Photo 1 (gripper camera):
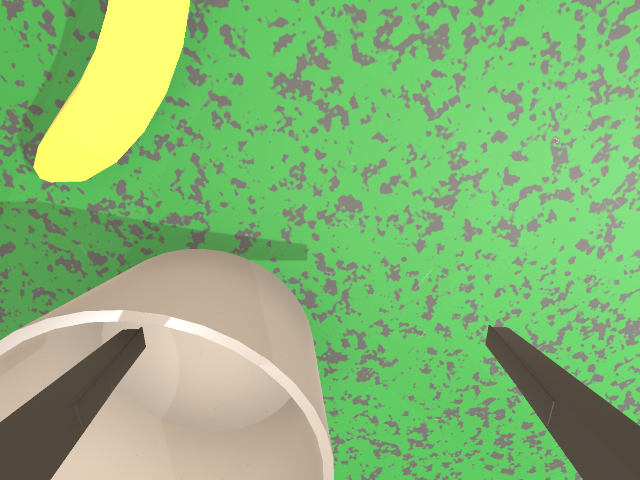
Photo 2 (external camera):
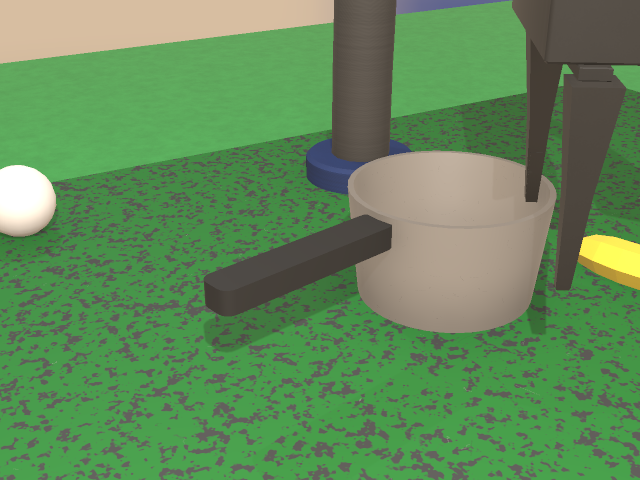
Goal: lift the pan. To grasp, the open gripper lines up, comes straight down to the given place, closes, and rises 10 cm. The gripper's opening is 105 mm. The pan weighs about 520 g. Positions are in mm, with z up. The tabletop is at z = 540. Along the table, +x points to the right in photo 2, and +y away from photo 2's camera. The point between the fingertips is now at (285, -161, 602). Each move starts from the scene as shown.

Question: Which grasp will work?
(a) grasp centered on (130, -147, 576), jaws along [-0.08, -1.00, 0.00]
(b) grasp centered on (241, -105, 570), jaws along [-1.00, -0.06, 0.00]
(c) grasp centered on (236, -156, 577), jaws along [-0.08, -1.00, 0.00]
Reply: (c)

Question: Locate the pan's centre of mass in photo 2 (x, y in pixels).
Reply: (438, 251)

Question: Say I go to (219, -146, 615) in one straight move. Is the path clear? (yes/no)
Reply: yes

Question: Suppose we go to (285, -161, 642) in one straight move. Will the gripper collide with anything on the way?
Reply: No.
